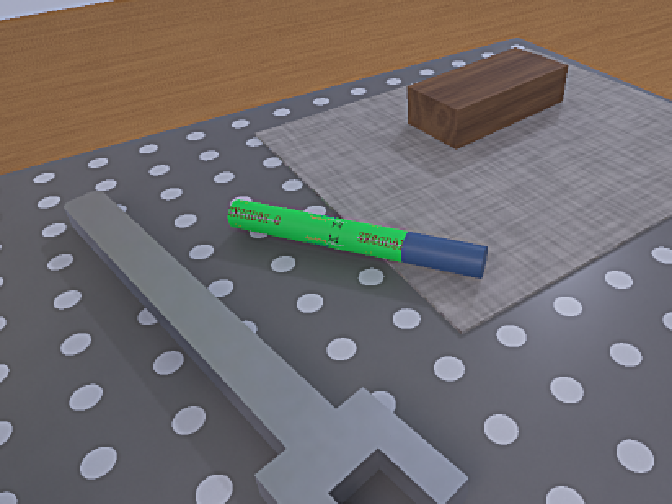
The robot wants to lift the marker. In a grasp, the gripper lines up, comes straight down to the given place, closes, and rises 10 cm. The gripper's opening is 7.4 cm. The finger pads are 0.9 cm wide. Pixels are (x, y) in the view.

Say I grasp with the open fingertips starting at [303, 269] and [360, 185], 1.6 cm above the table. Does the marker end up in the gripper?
No.
